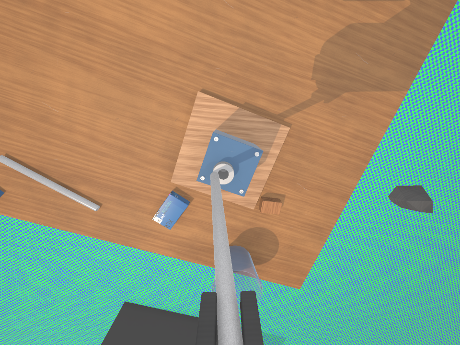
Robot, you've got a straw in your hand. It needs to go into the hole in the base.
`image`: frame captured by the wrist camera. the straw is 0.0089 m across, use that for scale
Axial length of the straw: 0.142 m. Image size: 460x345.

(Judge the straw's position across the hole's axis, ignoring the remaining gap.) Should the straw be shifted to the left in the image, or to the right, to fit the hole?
It should be shifted to the right.
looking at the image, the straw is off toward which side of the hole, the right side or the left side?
the left side
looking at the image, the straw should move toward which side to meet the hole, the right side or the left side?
the right side
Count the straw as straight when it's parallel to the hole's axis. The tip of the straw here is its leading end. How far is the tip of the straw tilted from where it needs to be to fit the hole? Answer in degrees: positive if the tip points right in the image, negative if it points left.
-6.5°
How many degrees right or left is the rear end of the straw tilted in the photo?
6.5° right.
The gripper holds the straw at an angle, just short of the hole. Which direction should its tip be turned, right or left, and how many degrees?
Right, 6.5 degrees
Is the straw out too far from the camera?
Yes
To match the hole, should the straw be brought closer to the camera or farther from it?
Closer
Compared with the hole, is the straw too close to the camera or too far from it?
Too far
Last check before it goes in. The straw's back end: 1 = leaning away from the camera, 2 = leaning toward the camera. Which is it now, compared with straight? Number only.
1
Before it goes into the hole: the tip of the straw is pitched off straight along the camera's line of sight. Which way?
Toward the lens
